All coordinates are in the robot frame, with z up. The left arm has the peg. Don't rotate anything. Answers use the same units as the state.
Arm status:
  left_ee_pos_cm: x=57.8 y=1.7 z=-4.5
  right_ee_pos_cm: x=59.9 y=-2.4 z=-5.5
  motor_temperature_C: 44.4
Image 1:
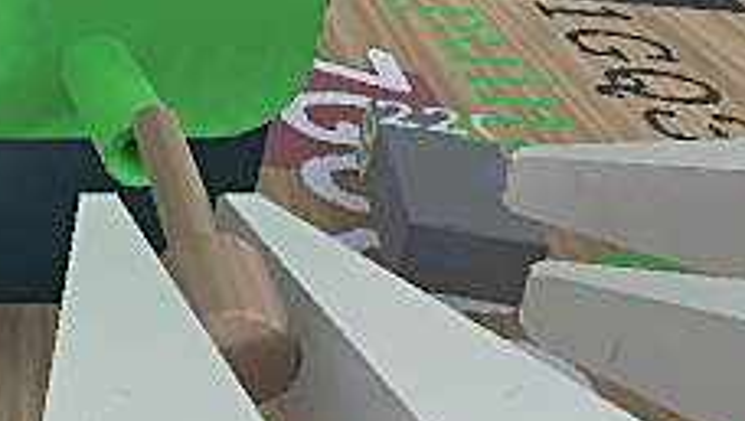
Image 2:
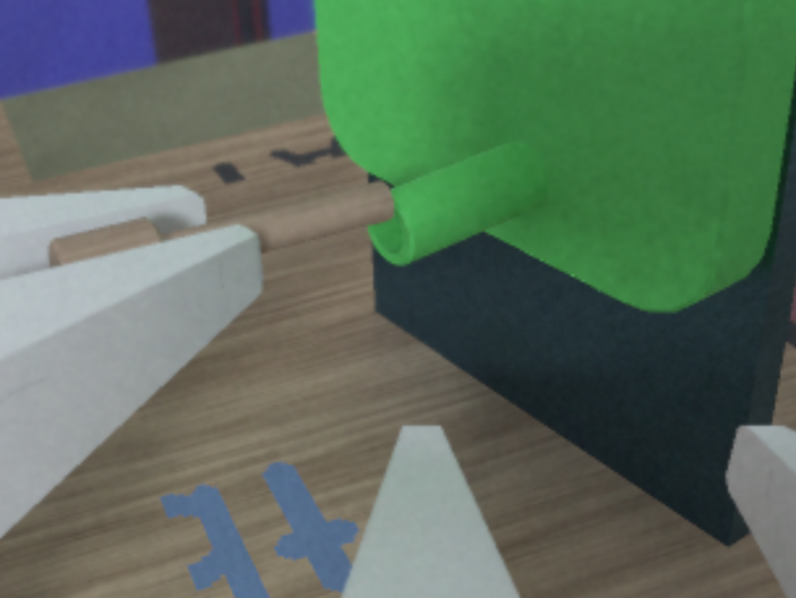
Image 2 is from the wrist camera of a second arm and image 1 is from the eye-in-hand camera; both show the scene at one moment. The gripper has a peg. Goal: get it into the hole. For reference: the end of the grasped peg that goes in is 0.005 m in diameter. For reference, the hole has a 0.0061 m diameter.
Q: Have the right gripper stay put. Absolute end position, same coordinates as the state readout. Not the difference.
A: x=59.9 y=-2.4 z=-5.5
